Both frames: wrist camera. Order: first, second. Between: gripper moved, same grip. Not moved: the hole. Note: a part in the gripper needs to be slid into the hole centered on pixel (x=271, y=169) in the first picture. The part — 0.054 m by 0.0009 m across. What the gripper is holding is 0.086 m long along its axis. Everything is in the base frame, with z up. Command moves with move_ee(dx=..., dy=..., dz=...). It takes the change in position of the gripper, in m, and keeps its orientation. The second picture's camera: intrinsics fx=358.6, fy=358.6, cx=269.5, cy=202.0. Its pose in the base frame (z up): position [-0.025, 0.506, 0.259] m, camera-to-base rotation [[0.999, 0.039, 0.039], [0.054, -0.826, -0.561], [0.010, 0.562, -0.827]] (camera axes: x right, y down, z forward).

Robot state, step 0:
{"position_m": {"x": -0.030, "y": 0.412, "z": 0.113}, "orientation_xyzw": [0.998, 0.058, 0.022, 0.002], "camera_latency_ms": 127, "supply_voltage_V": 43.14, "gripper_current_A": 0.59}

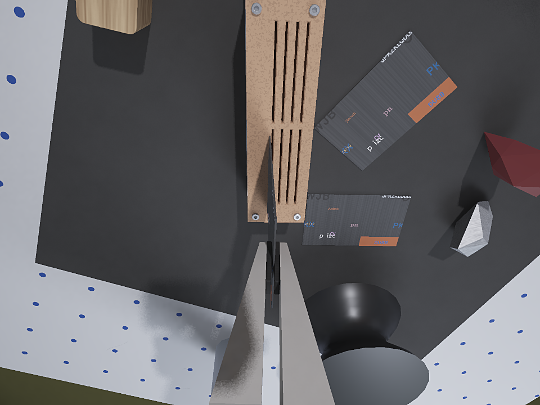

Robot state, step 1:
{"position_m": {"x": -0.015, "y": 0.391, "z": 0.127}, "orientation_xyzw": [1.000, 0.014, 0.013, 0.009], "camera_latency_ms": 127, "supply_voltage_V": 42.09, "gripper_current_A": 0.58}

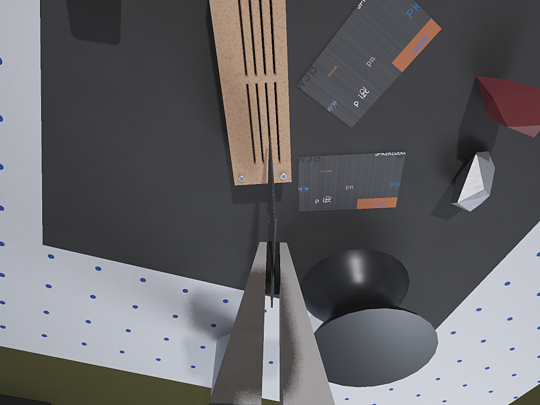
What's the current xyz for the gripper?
{"x": -0.015, "y": 0.391, "z": 0.127}
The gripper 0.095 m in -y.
move_ee(dx=0.000, dy=-0.095, dz=0.000)
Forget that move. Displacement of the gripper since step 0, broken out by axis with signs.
{"x": 0.015, "y": -0.021, "z": 0.014}
